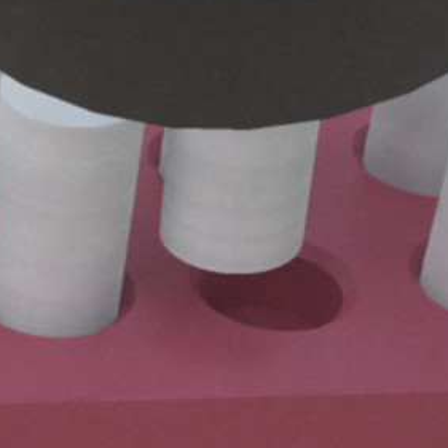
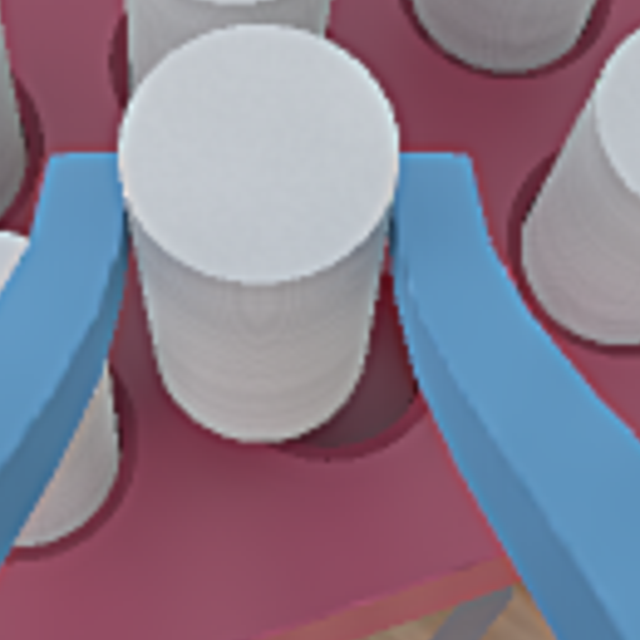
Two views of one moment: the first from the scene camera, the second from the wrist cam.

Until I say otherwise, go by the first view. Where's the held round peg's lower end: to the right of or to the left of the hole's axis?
left
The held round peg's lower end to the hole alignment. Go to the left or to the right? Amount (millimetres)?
right, 7.8 mm
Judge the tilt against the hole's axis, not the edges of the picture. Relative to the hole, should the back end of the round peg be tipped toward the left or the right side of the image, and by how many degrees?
Toward the right side, 3 degrees
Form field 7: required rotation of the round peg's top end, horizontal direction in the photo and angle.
Right, 3°
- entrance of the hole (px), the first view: (273, 281)
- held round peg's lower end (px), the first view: (230, 234)
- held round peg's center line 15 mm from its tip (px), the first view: (240, 152)
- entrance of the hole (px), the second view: (327, 342)
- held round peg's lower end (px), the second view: (260, 339)
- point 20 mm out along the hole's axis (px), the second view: (343, 286)
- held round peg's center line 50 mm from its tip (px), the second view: (258, 150)
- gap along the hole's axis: 9.1 mm
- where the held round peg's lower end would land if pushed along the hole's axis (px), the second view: (256, 362)
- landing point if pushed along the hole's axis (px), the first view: (222, 281)
